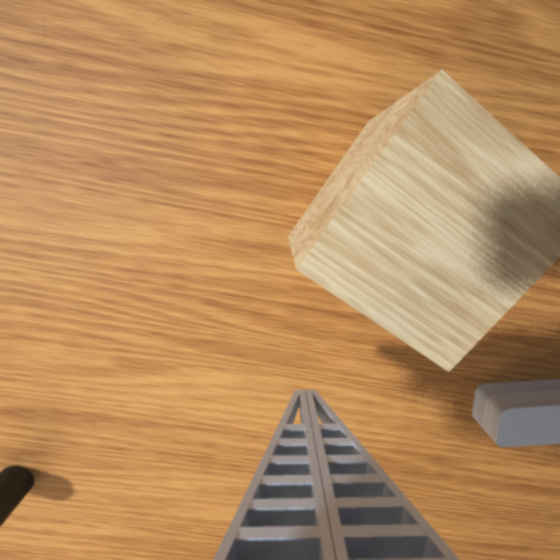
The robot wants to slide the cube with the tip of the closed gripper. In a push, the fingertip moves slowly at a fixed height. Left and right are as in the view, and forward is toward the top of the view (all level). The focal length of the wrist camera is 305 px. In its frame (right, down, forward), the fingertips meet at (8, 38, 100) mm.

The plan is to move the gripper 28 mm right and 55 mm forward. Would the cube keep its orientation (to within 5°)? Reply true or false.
false

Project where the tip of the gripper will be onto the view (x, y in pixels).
(409, 227)

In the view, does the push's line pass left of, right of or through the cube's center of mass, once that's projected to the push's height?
Left of it
